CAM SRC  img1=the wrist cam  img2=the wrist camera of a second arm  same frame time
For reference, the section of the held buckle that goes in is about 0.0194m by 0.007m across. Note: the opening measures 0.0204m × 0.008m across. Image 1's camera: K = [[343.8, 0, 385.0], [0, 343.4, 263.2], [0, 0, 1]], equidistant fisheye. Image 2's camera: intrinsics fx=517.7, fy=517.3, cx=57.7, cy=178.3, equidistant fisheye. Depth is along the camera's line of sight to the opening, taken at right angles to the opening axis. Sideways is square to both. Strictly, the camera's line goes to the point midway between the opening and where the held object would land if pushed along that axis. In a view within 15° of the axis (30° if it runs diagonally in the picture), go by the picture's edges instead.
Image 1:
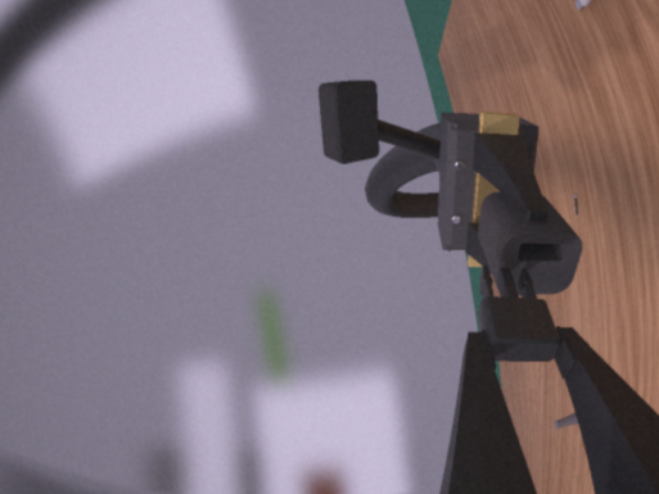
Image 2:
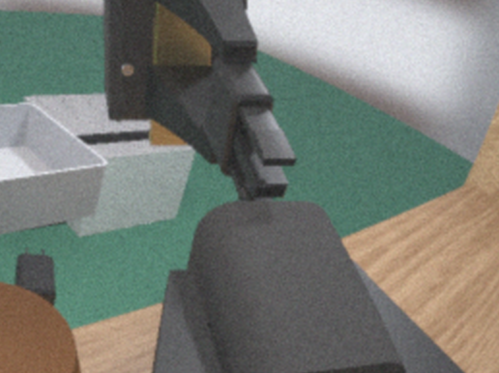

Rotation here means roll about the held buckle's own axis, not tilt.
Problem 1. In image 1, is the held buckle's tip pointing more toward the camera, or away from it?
Away
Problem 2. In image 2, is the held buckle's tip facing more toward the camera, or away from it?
Toward
